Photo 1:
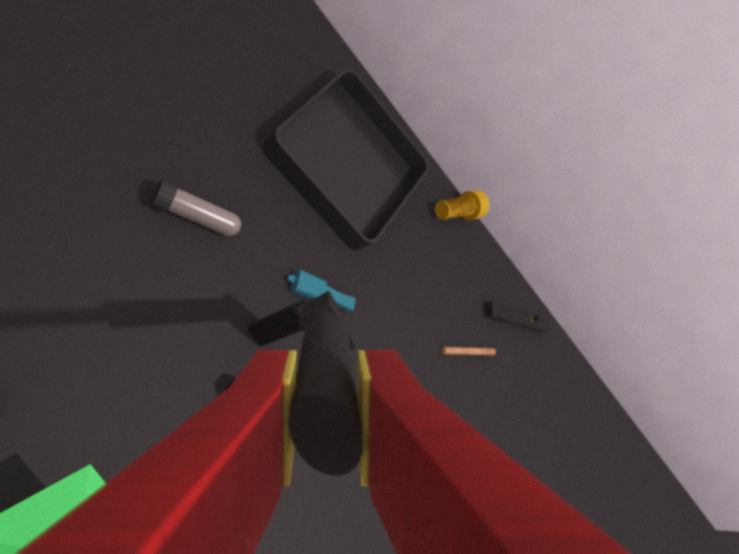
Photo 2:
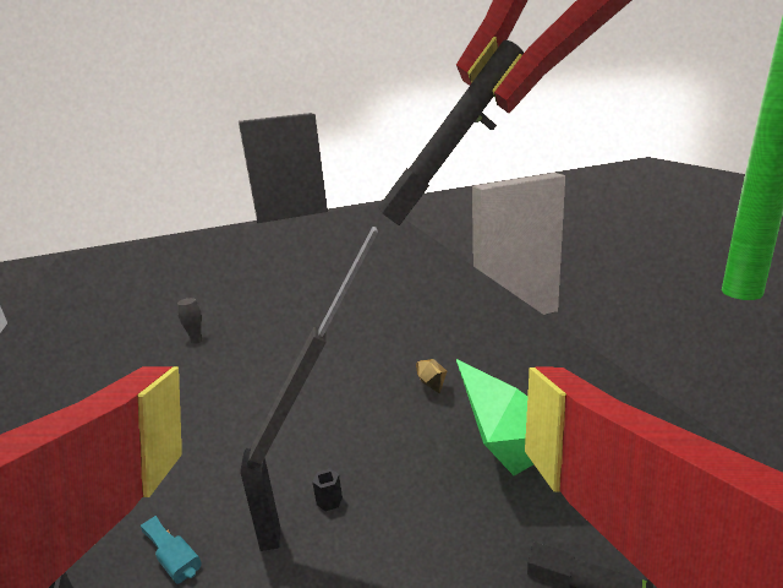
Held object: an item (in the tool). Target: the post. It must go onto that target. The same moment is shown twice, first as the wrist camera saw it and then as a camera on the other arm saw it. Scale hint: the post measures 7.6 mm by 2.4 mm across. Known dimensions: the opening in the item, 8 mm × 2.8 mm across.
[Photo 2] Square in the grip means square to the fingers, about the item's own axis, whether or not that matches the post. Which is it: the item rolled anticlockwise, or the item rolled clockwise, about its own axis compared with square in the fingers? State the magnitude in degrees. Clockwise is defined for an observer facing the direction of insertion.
31 degrees anticlockwise
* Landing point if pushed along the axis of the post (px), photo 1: [323, 315]
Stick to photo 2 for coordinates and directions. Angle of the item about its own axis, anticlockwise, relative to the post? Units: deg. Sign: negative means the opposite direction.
0
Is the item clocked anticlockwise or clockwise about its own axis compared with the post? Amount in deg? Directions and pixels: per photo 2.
0 degrees
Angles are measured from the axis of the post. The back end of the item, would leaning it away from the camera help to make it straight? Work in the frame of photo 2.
No
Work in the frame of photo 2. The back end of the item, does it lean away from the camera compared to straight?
Yes
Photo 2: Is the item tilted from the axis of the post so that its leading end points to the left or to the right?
Left
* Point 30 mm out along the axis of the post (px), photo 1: [356, 360]
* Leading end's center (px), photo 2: [388, 216]
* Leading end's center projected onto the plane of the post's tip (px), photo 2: [377, 236]
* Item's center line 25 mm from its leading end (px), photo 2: [418, 175]
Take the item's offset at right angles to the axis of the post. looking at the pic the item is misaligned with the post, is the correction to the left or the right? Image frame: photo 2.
to the left
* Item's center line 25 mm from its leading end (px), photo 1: [327, 335]
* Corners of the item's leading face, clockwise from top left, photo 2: [377, 206], [394, 219], [399, 226], [381, 213]
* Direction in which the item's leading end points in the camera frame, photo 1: [-0.06, -0.14, 0.99]
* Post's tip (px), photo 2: [375, 228]
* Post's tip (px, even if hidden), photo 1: [342, 347]
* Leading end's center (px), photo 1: [327, 317]
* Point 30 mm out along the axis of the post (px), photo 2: [402, 177]
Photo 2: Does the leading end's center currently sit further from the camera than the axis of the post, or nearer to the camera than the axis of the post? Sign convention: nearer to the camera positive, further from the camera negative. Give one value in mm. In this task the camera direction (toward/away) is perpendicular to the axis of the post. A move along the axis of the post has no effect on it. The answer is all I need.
14
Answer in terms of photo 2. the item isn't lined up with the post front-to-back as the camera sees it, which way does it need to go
back, away from the camera
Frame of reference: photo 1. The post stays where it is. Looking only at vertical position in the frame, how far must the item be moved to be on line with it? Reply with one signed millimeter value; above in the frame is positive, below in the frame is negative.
-12 mm
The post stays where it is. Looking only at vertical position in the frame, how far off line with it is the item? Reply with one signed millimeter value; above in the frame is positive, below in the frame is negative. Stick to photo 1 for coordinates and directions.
+12 mm
